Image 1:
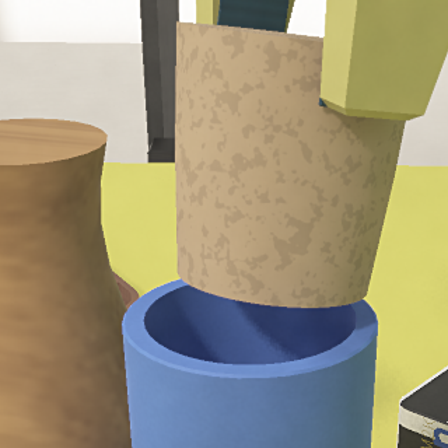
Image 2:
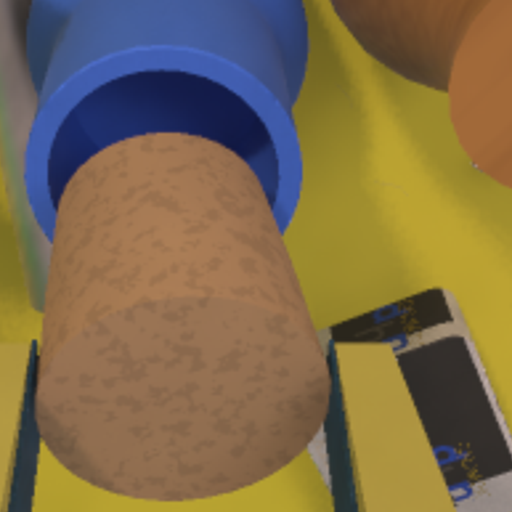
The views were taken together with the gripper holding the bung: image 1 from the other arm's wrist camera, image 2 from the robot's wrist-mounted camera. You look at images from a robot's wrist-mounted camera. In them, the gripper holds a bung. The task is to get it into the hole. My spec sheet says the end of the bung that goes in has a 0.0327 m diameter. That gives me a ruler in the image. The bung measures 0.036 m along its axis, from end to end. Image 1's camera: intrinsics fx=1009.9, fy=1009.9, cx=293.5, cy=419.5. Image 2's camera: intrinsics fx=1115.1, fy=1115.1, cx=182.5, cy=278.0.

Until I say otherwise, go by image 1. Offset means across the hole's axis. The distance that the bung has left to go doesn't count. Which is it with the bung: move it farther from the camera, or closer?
Move it closer to the camera, 1.6 mm.
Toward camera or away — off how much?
1.6 mm away from the camera.
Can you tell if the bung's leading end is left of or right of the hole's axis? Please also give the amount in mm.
right, 3.5 mm
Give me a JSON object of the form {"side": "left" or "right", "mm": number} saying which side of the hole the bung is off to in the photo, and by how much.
{"side": "right", "mm": 3.5}
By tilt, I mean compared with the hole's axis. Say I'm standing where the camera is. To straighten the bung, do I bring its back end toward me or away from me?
Toward
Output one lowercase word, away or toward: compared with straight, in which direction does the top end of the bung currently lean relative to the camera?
away
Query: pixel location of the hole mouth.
(250,316)
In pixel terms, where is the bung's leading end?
(273,280)
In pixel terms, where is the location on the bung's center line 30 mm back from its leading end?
(294,77)
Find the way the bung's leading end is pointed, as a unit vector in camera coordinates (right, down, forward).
[-0.11, 0.92, 0.37]
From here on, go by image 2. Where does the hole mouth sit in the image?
(163,179)
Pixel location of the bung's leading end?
(162,221)
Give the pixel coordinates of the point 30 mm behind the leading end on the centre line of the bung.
(180,373)
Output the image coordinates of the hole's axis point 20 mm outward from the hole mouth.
(161,249)
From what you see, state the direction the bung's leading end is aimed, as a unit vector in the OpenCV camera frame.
[-0.09, -0.65, 0.76]
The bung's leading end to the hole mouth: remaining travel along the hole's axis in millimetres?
5.4 mm
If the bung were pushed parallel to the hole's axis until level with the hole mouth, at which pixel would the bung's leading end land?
(163,203)
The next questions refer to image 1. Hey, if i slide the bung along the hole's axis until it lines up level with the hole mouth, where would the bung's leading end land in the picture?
(273,312)
